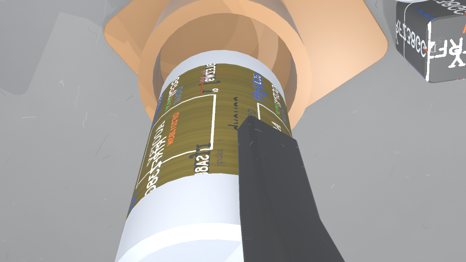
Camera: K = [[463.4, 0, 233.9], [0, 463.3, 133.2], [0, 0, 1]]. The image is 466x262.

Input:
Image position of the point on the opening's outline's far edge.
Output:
x=222, y=147
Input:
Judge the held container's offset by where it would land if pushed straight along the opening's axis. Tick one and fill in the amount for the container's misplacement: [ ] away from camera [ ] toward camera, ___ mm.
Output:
Away from camera, 5.0 mm
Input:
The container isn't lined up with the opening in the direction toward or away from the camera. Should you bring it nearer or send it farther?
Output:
Nearer
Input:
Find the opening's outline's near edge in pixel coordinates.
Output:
x=227, y=13
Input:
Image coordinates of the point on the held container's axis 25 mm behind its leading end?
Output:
x=220, y=147
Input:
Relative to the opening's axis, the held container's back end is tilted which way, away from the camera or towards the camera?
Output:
away
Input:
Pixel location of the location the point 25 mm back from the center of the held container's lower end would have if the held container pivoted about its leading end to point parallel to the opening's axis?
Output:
x=221, y=141
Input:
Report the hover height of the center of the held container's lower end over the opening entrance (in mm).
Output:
6.6 mm
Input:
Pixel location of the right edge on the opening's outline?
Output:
x=296, y=87
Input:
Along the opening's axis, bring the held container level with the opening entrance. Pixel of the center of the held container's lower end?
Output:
x=222, y=97
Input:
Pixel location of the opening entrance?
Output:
x=225, y=85
